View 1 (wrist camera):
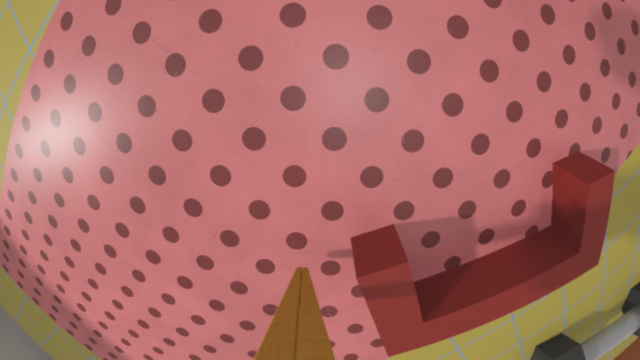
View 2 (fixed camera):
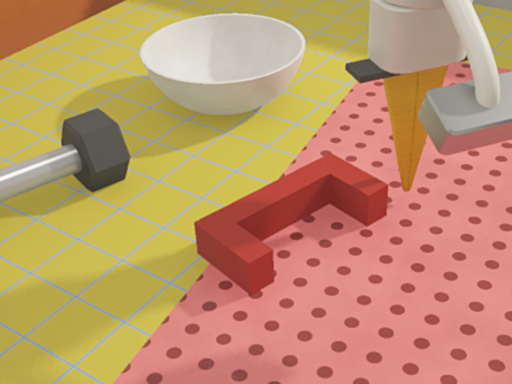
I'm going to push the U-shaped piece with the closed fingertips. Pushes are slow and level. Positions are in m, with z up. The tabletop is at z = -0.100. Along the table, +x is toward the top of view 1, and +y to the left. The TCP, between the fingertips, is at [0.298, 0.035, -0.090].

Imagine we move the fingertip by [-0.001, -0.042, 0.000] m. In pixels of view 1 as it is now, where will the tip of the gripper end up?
[392, 270]

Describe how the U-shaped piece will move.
It slides along with almost no turn.
